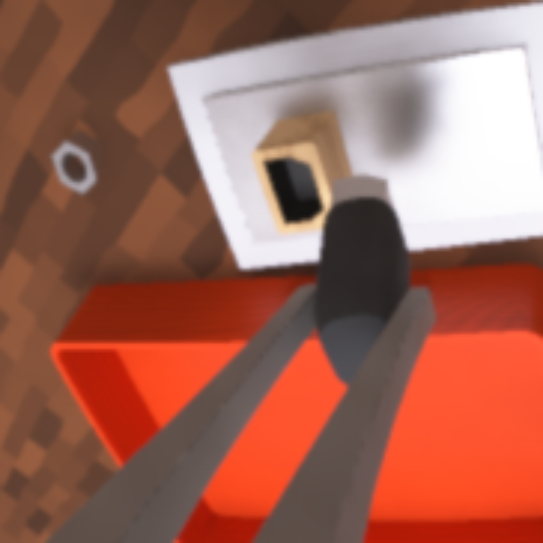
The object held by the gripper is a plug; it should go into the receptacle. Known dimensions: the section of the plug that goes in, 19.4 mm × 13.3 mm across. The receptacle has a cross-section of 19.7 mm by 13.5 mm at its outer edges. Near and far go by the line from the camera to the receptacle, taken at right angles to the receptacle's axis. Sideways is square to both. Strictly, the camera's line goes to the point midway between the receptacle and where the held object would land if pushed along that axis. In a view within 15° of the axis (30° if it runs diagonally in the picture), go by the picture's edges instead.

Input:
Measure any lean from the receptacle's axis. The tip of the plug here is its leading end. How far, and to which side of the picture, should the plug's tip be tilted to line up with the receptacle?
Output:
11° to the right

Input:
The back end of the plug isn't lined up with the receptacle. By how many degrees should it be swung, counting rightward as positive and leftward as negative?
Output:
-11°

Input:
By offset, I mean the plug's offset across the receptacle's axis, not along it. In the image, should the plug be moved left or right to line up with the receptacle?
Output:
Left

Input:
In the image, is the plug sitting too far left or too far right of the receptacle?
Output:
Right
